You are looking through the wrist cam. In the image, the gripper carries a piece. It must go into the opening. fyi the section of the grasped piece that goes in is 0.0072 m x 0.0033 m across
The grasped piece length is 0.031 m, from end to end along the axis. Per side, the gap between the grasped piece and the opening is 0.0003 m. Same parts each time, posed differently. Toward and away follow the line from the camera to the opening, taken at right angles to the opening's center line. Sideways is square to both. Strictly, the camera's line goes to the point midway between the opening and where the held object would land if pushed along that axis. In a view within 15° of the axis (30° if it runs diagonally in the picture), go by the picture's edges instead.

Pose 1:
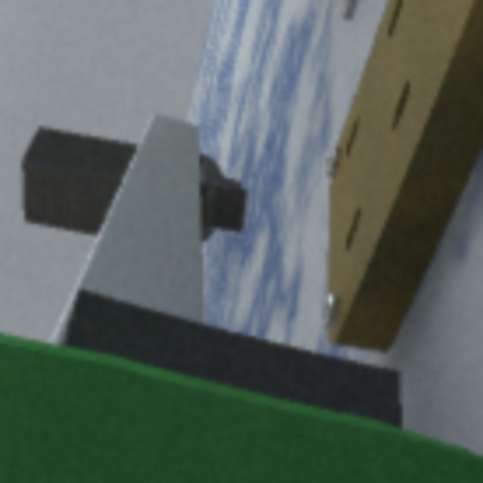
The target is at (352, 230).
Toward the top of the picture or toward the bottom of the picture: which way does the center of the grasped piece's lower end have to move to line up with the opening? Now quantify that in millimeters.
0.3 mm up
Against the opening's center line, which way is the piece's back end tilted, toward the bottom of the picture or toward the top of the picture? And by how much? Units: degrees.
3° down

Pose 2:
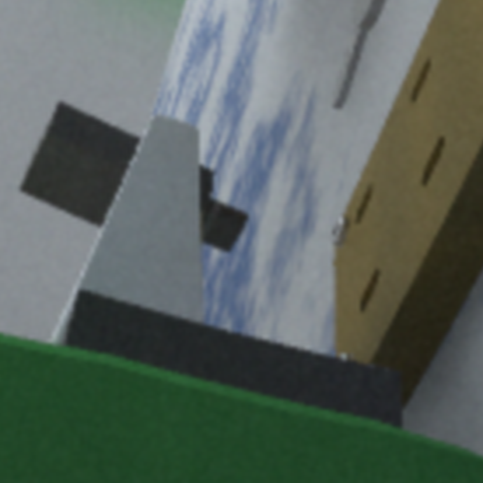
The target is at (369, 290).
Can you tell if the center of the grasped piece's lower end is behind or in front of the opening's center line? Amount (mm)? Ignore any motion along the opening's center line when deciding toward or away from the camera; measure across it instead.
4.4 mm behind
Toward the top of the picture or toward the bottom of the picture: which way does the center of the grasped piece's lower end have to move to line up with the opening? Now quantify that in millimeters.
3.2 mm down
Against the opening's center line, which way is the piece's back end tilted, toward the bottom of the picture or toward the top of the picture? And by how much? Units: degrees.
7° up

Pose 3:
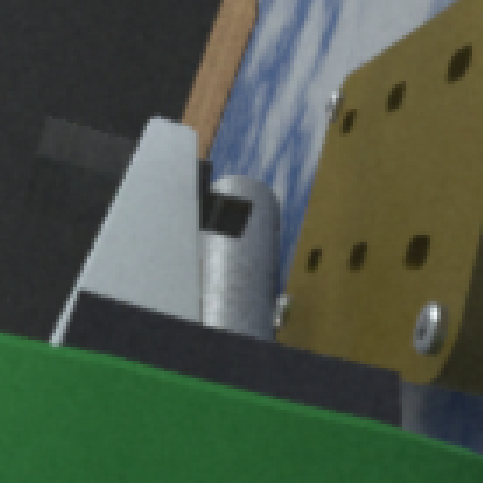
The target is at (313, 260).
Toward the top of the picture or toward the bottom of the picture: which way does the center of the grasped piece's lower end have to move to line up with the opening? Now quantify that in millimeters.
3.2 mm down
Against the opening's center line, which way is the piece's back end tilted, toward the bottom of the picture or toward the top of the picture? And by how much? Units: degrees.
2° down

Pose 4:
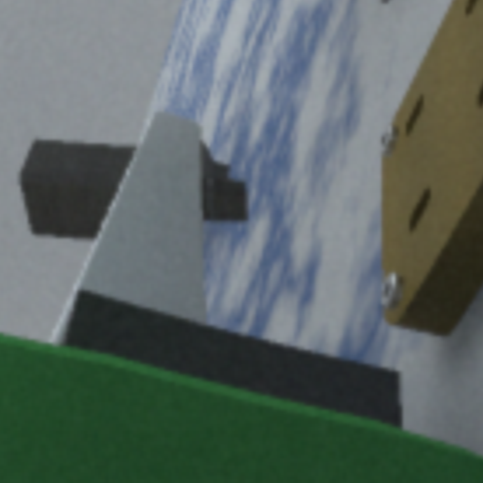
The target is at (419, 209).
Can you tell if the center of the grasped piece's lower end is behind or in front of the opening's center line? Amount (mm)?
5.5 mm behind
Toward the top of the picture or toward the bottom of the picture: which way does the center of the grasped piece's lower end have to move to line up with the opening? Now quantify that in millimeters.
5.4 mm up
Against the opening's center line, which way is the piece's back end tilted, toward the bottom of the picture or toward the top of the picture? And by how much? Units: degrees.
14° down

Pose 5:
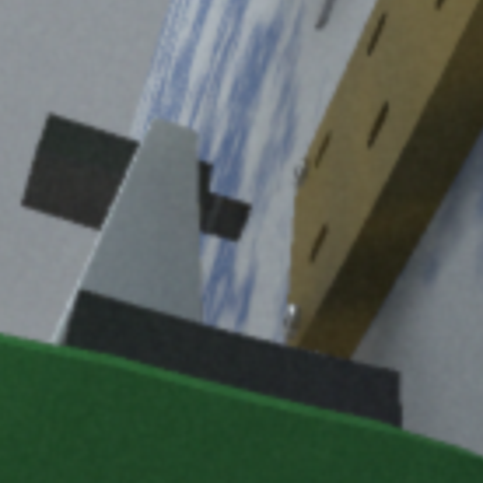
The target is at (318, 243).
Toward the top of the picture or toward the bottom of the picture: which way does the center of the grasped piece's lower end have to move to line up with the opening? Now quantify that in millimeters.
0.0 mm
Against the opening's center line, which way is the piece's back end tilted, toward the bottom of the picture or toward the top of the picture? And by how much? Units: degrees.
0°

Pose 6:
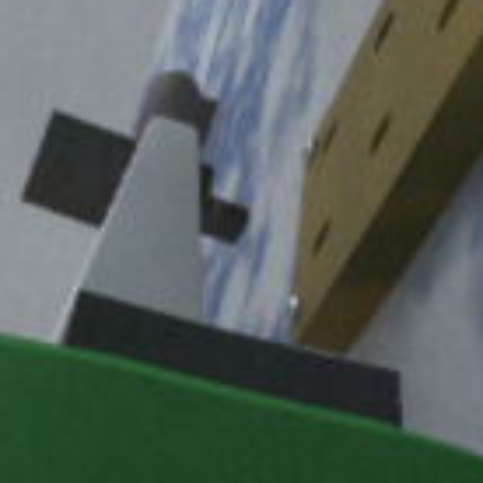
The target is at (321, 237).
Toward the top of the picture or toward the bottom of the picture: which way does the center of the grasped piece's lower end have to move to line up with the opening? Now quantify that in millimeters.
1.6 mm up
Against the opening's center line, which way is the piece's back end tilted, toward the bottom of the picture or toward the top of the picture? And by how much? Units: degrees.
2° up

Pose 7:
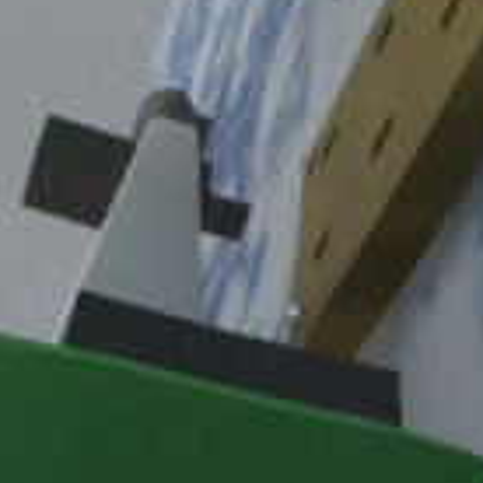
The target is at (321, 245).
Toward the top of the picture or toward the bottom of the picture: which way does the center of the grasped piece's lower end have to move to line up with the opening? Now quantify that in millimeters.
0.2 mm down
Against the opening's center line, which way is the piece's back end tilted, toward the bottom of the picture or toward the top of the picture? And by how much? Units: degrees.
0°

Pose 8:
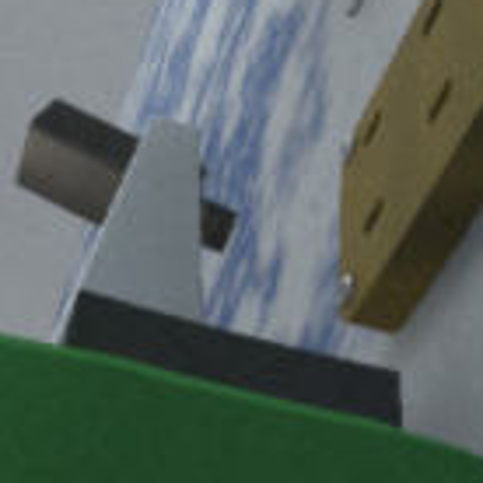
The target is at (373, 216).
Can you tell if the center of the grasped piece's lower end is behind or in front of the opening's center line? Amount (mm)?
8.2 mm in front
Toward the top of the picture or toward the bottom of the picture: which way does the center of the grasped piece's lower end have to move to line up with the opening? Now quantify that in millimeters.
8.6 mm up
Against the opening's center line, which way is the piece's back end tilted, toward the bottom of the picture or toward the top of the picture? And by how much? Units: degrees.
7° up
